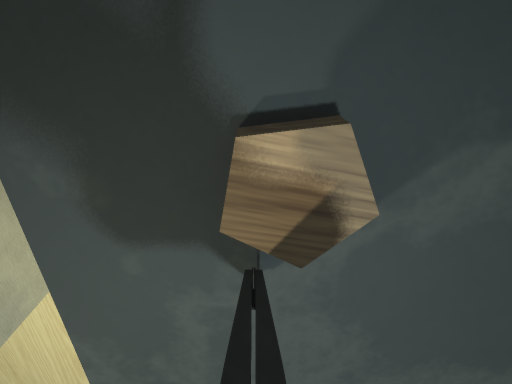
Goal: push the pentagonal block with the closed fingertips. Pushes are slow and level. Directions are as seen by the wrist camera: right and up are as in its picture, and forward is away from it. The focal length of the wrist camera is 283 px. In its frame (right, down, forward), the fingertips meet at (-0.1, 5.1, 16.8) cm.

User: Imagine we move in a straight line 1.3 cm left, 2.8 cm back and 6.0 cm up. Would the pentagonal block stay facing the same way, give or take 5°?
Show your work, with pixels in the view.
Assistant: The push goes from (253, 277) to (227, 174).
In the view, it goes mostly up.
The center of mass is at (294, 192).
The push's line passes left of the center of mass.
Pushing up, left of the center of mass, turns it clockwise.
Answer: No.
